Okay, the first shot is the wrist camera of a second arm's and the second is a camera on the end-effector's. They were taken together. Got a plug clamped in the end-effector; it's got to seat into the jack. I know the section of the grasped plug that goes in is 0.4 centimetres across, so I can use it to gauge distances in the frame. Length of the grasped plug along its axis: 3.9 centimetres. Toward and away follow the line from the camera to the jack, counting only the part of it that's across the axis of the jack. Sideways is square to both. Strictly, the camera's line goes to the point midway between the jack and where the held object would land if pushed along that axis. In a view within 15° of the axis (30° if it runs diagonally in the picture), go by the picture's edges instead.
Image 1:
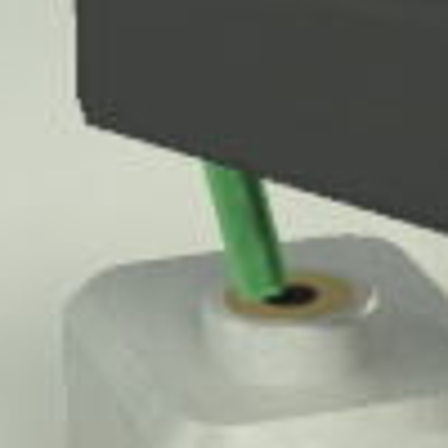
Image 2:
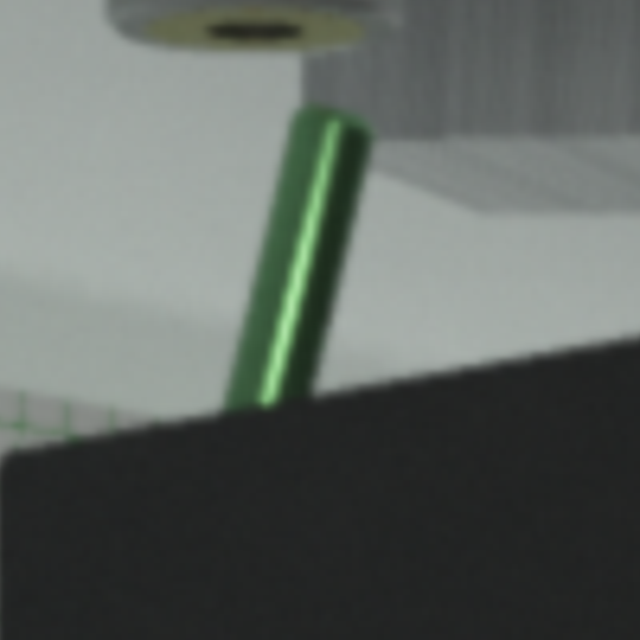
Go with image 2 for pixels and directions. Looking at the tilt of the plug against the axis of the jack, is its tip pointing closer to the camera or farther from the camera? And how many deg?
closer, 5°

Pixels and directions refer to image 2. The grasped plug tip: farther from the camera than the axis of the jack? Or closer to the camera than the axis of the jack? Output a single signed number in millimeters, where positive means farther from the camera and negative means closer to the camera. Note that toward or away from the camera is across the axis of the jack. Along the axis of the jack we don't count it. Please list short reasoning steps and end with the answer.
Image 2: tip at (337, 111), jack at (255, 30)
Image 1: tip at (265, 293), jack at (288, 295)
Let g be the gap along the axis, d the offset away from image 2's camera, and s the offset to the right in image 2
s ≈ 3.6 mm
In image 2 it looks 3.6 mm out along the axis: 0.98 g + 0.19 d = 3.6
In image 1 it looks -1.7 mm across the axis (right is positive): -0.77 d + 0.64 s = -1.7
Solving: g = 2.7 mm, d = 5.2 mm
Answer: 5.2

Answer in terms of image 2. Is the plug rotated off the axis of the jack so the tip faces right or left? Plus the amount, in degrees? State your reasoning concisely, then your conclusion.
Tip at (337, 111)
10 mm back along its center line: (286, 325)
If it were straight, that would be at (340, 332)
The difference has a component of 53.9 px left
At about 21.73 px/mm, that's 53.9 / 21.73 = 2.5 mm
Its rear end leans asin(2.5 / 10) = 14° that way, so its tip points right
Answer: right, 14°
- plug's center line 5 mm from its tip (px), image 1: (247, 228)
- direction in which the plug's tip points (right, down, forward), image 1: [0.25, 0.96, 0.11]
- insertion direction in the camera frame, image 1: [0.02, 0.97, 0.24]
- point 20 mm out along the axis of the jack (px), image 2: (259, 491)
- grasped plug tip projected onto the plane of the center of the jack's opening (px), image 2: (335, 52)
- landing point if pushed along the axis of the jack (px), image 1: (266, 327)
